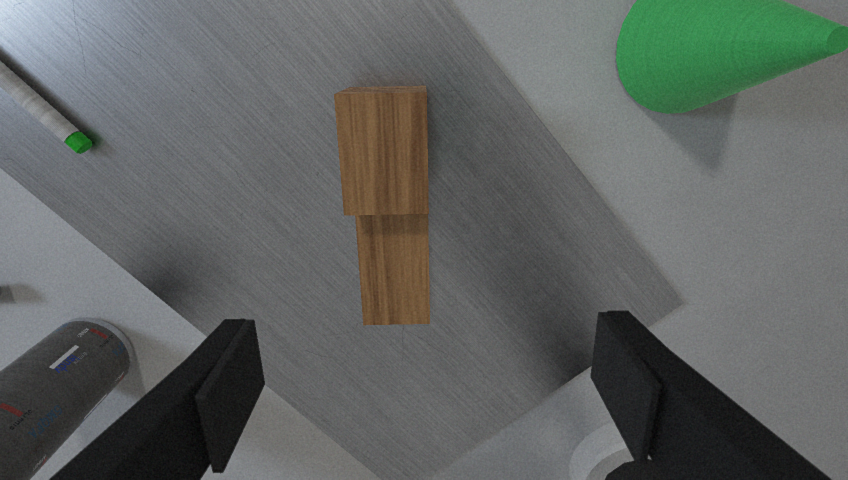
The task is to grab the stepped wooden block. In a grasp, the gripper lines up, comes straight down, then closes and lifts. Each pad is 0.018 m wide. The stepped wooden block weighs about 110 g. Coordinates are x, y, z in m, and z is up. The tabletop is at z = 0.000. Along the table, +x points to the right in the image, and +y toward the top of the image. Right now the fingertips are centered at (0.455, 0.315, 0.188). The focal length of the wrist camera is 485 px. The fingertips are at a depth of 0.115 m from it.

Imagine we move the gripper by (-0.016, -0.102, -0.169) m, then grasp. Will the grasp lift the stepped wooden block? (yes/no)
no

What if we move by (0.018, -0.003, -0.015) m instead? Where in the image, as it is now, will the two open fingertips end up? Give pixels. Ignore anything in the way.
(345, 329) and (639, 322)

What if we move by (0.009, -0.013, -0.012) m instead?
(312, 366) and (603, 360)

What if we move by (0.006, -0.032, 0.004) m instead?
(292, 469) and (605, 463)
